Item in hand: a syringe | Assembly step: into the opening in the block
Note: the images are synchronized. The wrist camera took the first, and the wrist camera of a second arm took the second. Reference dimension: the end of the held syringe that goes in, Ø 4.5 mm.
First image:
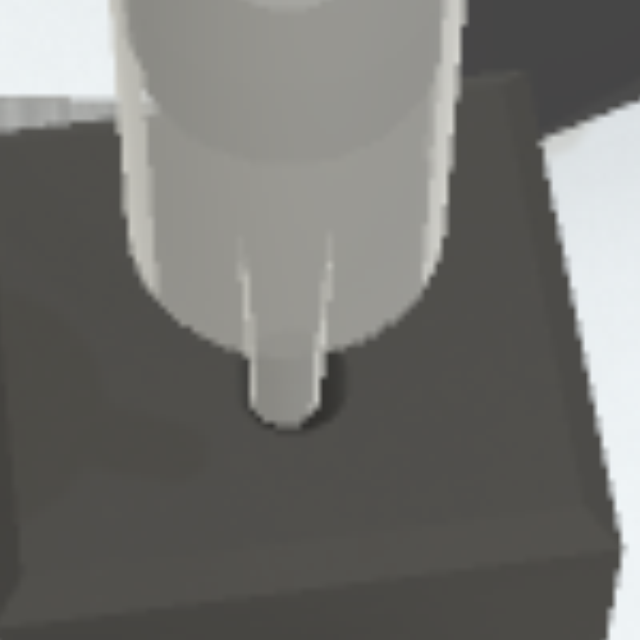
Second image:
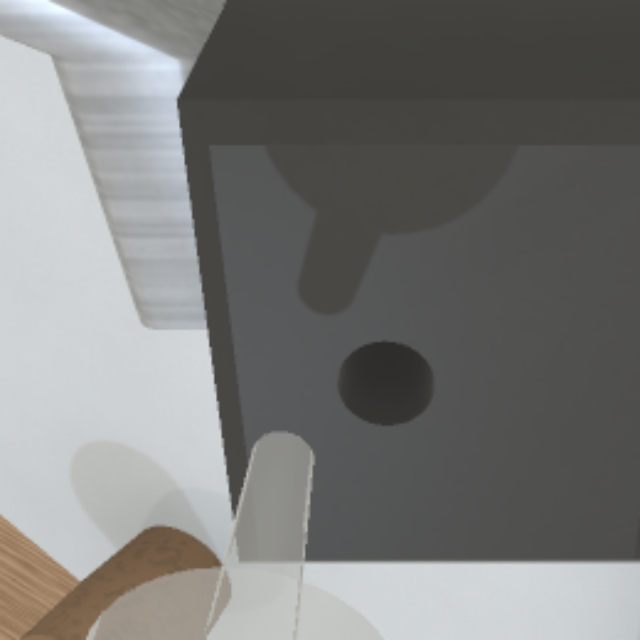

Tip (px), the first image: (285, 394)
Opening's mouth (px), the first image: (292, 380)
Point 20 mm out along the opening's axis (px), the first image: (287, 199)
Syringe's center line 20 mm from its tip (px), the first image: (286, 201)
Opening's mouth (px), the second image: (386, 384)
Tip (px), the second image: (283, 456)
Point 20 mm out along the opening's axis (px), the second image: (372, 582)
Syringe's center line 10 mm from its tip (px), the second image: (263, 568)
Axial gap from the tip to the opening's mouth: 9.8 mm
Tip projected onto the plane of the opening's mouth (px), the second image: (298, 371)
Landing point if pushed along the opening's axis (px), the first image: (288, 474)

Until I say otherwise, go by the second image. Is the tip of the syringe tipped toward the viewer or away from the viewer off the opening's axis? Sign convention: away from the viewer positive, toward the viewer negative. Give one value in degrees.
-1

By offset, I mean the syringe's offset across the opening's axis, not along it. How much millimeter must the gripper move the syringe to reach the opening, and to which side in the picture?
5.7 mm to the right
